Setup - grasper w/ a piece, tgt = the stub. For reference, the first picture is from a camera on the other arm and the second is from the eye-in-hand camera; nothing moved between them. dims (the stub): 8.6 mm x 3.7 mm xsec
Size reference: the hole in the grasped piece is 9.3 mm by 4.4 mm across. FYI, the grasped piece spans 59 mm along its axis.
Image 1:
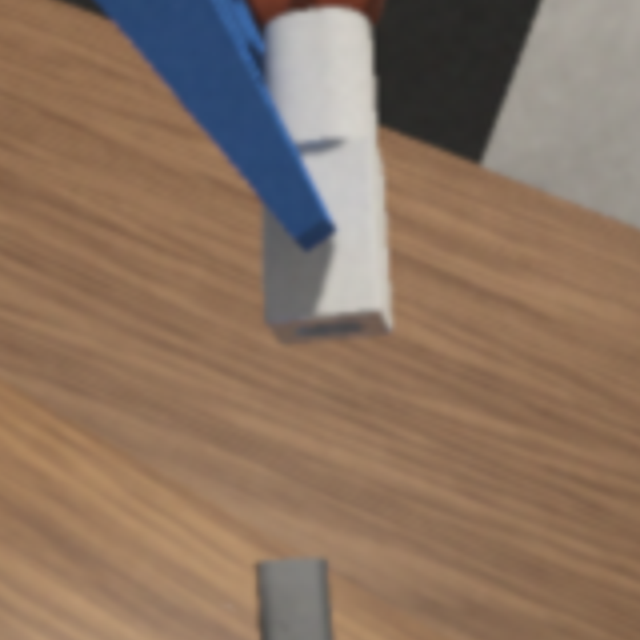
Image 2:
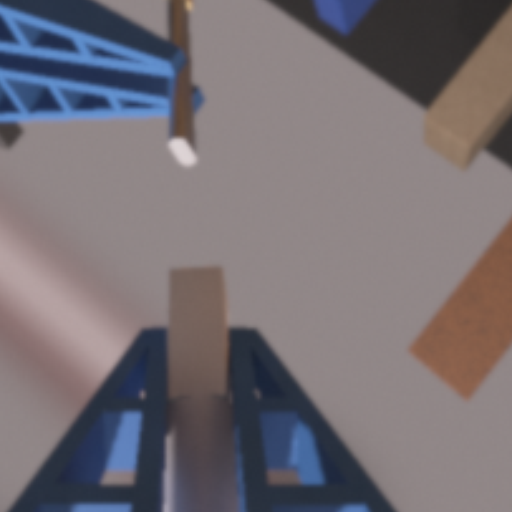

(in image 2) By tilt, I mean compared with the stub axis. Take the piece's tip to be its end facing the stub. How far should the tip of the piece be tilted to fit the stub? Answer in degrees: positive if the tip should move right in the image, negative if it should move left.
-1.8°
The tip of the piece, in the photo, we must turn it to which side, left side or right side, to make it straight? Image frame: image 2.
left
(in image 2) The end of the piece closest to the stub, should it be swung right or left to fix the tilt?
It should be swung left.
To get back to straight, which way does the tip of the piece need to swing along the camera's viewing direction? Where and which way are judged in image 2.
Away from the camera
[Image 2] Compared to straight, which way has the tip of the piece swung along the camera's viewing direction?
Toward the camera
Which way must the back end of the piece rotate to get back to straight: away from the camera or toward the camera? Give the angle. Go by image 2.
Toward the camera, 3.3°
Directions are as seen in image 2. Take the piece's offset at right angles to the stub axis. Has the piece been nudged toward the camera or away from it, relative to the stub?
Away from it
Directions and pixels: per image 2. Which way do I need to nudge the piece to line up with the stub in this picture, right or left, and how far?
Left, 2.2 mm
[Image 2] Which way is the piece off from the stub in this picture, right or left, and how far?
Right, 2.2 mm
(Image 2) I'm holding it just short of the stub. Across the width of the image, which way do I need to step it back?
To the left.
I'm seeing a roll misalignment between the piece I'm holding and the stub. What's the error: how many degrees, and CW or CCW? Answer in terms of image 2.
18.6° CW
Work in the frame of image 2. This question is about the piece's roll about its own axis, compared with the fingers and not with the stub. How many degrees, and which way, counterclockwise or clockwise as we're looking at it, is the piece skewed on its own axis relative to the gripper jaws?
5.1 degrees counterclockwise
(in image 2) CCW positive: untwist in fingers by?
-5.1°
